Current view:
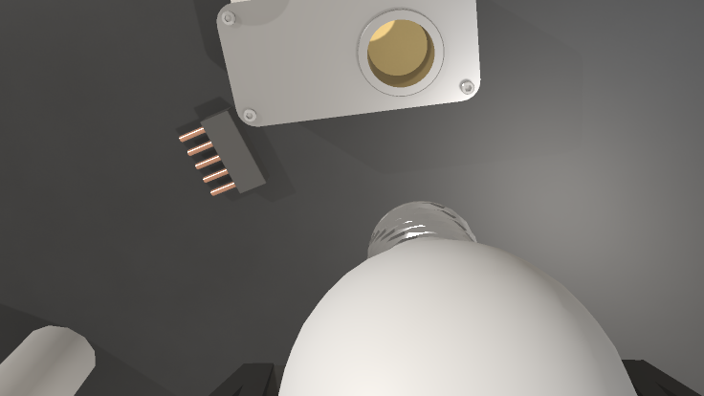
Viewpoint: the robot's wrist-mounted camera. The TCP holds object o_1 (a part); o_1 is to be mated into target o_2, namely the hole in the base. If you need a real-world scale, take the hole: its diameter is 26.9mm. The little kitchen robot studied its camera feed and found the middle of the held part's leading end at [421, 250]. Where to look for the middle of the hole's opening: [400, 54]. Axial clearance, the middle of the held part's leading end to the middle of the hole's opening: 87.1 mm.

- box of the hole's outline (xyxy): [367, 19, 434, 87]
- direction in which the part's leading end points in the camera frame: [0.05, -0.13, 0.99]
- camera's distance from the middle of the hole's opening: 18.5 cm
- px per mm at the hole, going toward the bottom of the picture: 2.5
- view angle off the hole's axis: 9°
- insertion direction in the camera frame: [0.01, -0.31, 0.95]
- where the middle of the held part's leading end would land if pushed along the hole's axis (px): [400, 137]
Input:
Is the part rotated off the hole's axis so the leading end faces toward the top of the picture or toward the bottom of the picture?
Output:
down
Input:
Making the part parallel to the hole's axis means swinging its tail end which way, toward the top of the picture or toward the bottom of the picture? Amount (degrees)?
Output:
10° down
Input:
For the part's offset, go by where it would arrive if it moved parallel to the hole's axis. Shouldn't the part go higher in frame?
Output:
Yes
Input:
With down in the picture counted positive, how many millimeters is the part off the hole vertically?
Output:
35 mm
